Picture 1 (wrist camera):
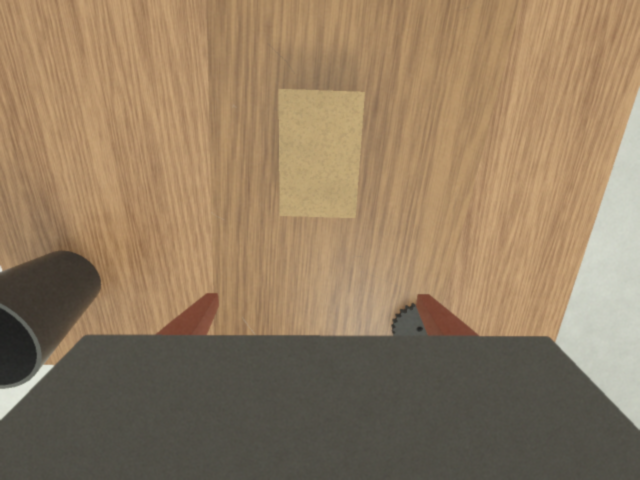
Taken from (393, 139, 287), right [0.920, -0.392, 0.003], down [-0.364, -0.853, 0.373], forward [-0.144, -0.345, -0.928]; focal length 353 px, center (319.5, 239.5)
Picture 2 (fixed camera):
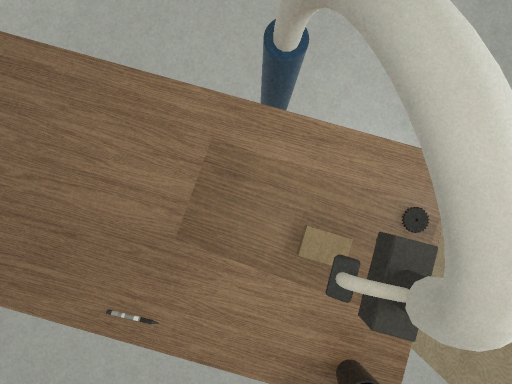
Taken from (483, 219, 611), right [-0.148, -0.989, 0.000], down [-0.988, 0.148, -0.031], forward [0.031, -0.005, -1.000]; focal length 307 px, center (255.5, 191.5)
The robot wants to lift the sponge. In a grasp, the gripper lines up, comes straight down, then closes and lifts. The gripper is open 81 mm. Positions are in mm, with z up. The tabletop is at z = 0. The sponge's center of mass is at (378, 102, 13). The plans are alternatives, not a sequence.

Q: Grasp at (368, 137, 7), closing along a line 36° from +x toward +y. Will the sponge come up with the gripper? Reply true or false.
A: false

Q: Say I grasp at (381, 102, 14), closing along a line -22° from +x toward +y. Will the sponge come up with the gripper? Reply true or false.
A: true

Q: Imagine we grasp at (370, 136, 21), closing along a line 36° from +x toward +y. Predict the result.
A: It slips out as the fingers close.

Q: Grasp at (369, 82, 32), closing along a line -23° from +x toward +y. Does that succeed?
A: No.

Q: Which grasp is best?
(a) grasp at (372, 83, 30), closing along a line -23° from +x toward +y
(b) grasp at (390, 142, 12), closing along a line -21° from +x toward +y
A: (b)

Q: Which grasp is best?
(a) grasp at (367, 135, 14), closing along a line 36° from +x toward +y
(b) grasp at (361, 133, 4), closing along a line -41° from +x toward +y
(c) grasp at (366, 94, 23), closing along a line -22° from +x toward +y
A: (c)

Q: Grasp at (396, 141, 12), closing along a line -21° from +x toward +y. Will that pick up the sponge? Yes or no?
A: Yes

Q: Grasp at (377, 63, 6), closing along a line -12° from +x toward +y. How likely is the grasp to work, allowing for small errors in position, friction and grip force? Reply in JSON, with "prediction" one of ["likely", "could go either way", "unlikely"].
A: {"prediction": "unlikely"}

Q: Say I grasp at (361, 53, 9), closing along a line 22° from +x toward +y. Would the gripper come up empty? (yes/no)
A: yes
